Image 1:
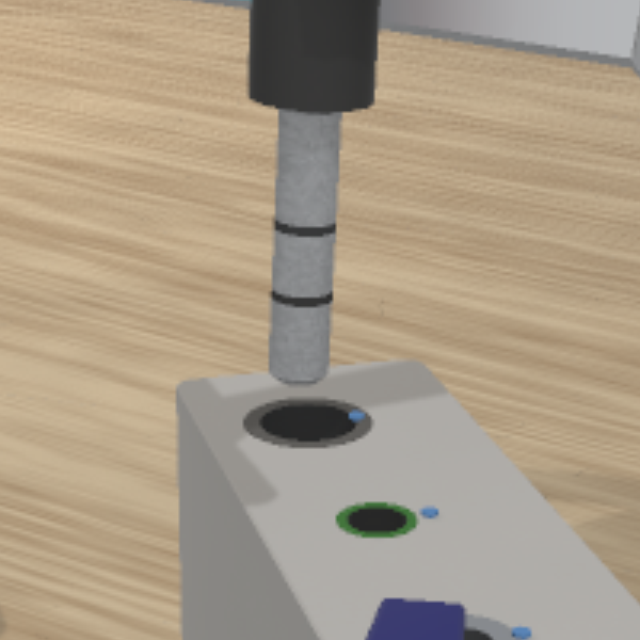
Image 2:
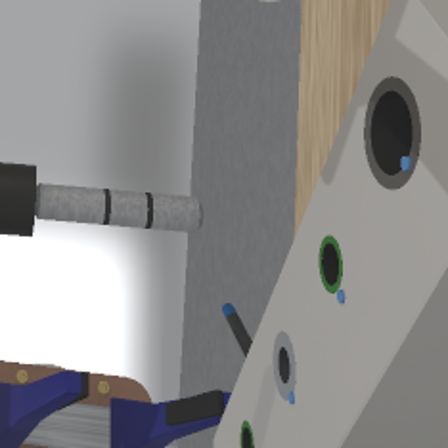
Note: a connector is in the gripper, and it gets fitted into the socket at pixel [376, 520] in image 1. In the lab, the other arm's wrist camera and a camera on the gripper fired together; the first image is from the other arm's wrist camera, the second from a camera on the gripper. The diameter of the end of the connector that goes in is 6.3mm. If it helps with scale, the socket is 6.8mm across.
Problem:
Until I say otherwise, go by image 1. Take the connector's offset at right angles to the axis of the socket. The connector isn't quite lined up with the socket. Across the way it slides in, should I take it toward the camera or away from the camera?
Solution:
away

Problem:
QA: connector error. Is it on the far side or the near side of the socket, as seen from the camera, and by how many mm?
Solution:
Near side, 5.4 mm

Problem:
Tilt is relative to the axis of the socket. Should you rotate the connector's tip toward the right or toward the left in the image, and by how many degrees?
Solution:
Toward the right, 2°

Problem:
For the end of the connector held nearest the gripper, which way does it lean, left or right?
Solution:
right
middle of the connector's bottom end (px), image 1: (297, 378)
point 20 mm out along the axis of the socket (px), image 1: (380, 352)
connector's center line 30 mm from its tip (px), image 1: (310, 98)
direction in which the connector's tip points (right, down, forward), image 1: [-0.07, 0.93, 0.35]
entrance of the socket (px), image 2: (330, 264)
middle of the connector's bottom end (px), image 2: (200, 215)
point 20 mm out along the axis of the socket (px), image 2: (206, 249)
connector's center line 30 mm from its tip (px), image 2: (33, 200)
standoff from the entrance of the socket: 19.0 mm
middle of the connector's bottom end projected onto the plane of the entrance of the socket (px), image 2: (309, 227)
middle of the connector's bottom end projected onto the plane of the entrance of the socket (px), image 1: (297, 540)
